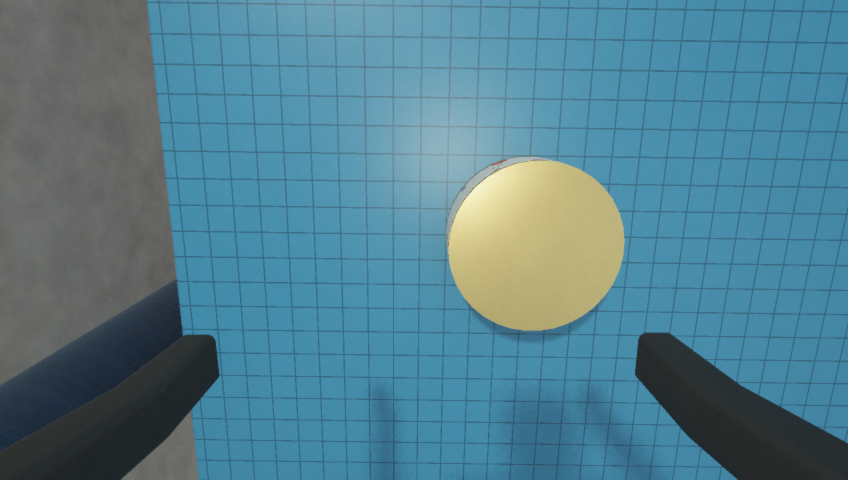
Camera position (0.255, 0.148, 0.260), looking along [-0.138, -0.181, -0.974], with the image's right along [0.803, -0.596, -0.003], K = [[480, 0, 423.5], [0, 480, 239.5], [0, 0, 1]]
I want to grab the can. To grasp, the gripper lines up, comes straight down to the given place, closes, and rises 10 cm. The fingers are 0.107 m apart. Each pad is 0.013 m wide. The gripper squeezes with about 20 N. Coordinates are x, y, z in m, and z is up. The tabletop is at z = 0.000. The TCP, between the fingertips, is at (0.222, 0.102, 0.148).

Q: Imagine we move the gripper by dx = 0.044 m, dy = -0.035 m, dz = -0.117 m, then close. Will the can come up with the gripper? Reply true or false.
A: true

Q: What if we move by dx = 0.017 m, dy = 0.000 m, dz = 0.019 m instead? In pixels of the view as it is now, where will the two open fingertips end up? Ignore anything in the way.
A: (239, 356) and (745, 354)

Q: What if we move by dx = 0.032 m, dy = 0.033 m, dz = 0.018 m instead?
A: (186, 187) and (729, 184)
